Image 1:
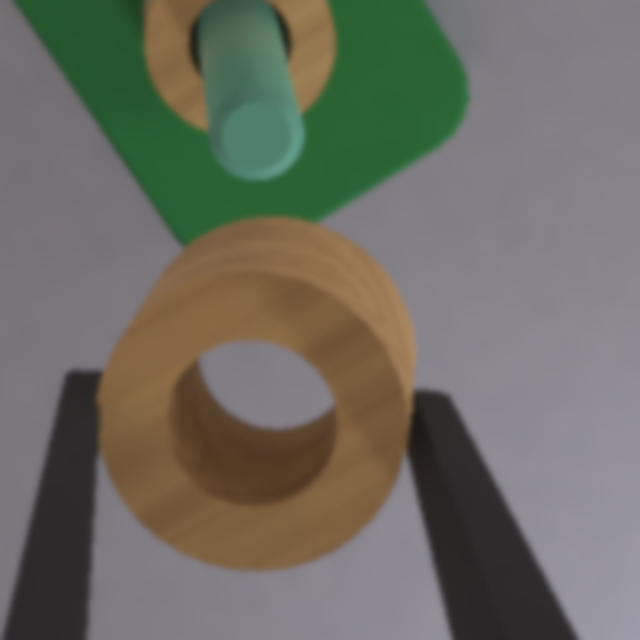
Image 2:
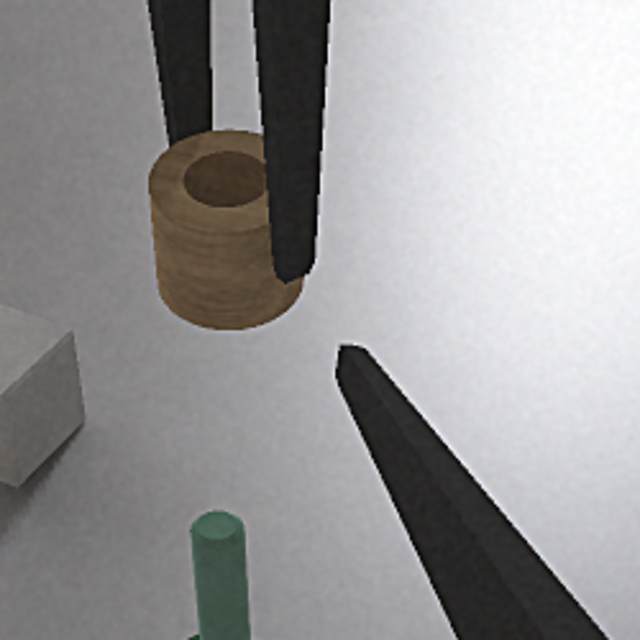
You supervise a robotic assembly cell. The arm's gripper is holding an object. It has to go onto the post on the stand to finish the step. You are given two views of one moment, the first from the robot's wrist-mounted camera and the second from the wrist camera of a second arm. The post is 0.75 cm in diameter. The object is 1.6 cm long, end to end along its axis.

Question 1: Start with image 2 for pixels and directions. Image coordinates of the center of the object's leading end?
(230,279)
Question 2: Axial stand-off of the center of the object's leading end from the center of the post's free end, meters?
0.039 m
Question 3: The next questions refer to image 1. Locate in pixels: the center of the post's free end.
(256,136)
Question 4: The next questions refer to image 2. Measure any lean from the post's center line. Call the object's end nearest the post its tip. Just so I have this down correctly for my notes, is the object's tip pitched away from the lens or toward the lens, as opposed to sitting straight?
Away
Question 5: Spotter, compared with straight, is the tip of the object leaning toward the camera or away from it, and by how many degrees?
Away from the camera, 9°
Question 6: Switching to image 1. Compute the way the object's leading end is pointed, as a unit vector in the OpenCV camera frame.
[0.07, -0.26, 0.96]
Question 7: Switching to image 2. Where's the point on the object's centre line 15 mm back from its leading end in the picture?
(226,182)
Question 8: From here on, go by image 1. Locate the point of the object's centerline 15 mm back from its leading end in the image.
(252,421)
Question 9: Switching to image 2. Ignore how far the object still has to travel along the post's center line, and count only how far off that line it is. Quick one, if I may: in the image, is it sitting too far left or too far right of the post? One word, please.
right
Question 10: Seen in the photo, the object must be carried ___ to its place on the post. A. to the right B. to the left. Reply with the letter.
B
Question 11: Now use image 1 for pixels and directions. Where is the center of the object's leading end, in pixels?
(276,354)
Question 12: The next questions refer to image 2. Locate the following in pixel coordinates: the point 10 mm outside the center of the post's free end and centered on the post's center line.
(213,470)
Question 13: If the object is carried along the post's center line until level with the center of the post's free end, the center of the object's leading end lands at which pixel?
(243,513)
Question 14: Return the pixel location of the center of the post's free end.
(217,524)
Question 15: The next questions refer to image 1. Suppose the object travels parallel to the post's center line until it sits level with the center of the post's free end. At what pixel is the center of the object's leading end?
(250,188)
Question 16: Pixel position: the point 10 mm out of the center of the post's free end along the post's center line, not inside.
(262,170)
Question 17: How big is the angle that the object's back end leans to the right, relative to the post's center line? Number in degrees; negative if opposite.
-8
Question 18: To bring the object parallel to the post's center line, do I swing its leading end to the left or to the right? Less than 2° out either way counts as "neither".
left
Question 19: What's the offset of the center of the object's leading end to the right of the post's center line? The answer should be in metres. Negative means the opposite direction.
-0.001
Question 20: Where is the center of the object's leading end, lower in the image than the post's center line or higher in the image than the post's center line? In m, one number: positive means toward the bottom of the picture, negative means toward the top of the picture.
0.004
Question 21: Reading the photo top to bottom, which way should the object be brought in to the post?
Toward the top
